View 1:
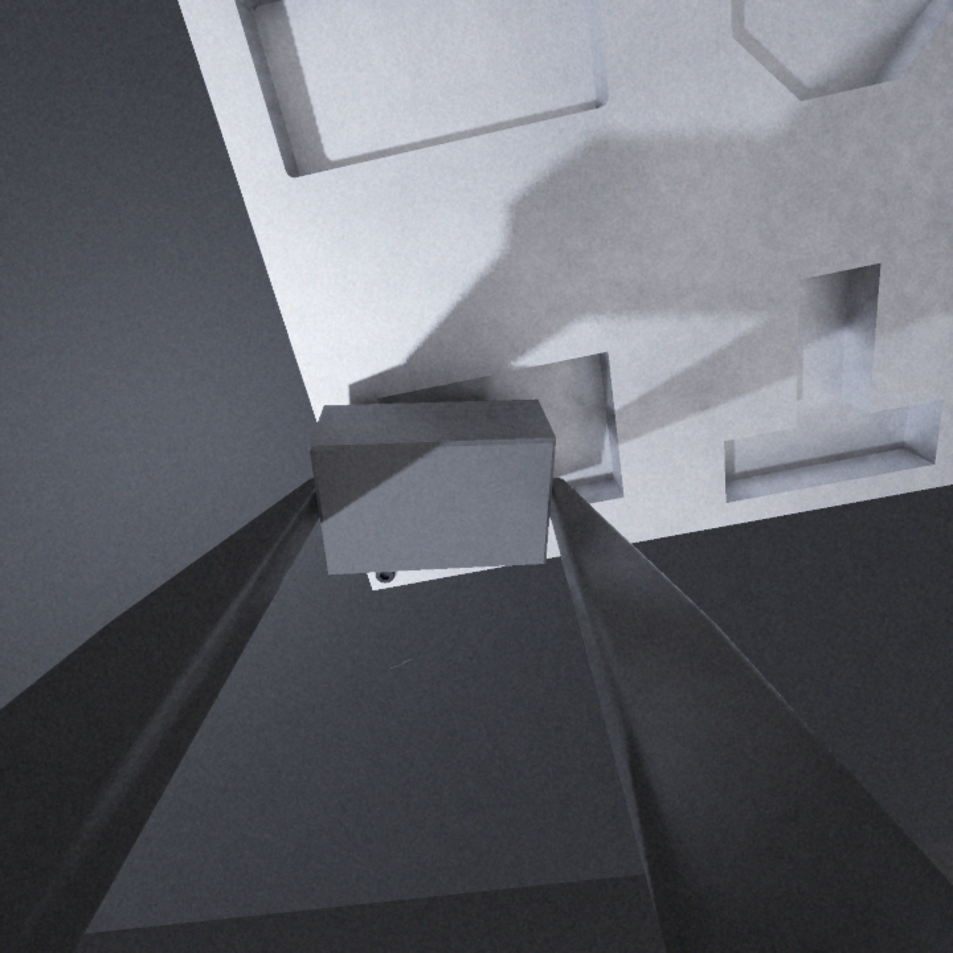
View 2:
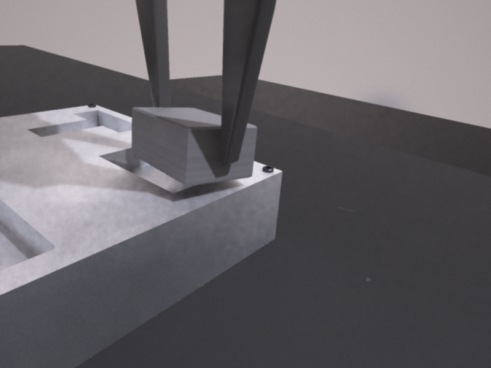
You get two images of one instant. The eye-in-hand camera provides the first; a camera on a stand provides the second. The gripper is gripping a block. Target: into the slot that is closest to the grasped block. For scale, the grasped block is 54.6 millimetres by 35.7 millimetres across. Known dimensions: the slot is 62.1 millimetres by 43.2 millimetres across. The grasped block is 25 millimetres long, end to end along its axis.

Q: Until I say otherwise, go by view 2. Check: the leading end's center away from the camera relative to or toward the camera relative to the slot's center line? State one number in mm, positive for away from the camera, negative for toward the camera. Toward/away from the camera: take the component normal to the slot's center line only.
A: -16
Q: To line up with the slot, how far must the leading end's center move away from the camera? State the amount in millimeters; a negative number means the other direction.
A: 16
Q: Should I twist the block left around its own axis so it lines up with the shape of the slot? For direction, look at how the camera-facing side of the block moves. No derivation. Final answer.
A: no
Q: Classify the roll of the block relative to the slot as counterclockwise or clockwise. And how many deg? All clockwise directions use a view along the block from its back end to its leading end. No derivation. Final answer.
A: 11.4° clockwise
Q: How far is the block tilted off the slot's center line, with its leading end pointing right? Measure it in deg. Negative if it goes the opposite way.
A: -3.2
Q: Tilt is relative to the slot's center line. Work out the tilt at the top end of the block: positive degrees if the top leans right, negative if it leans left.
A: +3.2°
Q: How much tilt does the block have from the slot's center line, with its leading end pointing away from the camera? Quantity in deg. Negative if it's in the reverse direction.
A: -6.2
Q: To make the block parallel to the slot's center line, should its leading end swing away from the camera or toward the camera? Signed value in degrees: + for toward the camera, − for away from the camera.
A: -6.2
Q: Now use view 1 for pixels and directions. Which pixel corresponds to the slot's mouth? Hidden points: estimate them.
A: [505, 450]
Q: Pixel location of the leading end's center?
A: [434, 462]
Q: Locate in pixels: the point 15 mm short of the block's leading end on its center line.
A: [435, 490]
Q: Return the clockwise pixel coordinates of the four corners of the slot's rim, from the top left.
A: [376, 398], [608, 351], [624, 497], [415, 536]
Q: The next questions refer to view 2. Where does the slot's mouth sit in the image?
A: [167, 162]
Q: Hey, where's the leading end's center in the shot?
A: [188, 166]
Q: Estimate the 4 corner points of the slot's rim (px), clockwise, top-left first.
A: [98, 155], [162, 140], [237, 169], [173, 193]
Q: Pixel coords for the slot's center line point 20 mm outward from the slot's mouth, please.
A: [166, 125]
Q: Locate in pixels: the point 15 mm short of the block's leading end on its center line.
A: [190, 135]
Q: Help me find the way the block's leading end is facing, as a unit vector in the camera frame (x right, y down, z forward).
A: [-0.10, 0.95, 0.30]
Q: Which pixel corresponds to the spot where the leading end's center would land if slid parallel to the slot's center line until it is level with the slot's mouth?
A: [188, 174]
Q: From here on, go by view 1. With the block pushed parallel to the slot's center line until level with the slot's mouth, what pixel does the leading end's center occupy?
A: [435, 456]
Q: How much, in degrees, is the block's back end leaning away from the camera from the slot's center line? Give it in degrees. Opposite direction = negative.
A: 5.9
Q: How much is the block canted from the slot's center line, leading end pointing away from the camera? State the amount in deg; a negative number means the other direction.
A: -5.9
